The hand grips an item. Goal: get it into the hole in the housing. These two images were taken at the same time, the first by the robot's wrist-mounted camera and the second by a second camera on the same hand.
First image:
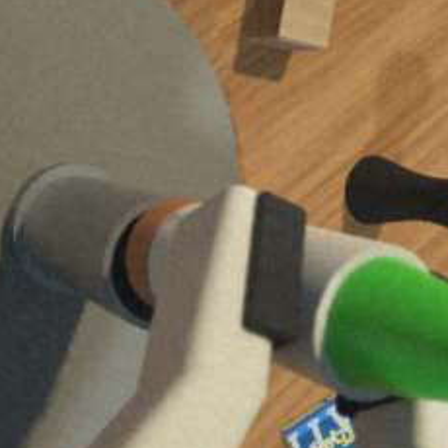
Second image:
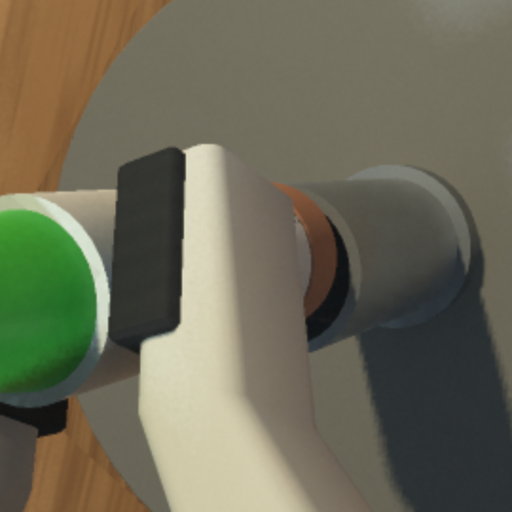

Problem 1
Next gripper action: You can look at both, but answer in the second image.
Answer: Move the item 0.21 cm toward the bottom of the picture. Then slide it straight in.
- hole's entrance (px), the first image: [165, 264]
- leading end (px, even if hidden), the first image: [174, 253]
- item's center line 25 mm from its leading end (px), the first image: [261, 284]
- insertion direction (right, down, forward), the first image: [-0.70, -0.16, 0.70]
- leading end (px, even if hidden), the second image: [272, 254]
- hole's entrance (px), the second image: [278, 270]
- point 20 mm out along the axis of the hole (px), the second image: [199, 288]
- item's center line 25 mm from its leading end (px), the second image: [167, 273]
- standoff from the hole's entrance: 0.10 cm
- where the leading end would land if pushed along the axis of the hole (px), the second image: [276, 253]
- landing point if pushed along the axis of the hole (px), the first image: [171, 252]
